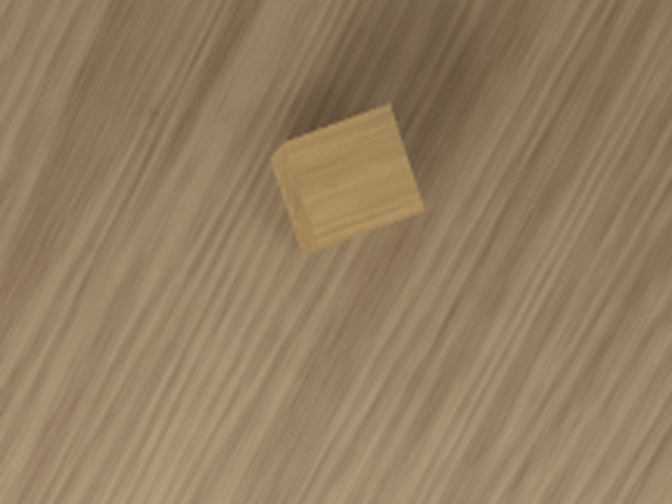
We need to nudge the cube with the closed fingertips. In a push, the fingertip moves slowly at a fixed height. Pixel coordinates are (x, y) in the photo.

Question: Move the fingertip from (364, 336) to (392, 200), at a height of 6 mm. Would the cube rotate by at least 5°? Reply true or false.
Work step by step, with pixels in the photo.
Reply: In the photo, it goes mostly up.
The center of mass is at (343, 183). Projected to the push's height, it's at (337, 187).
The push's line passes right of the center of mass.
Pushing up, right of the center of mass, turns it counterclockwise.
Answer: true
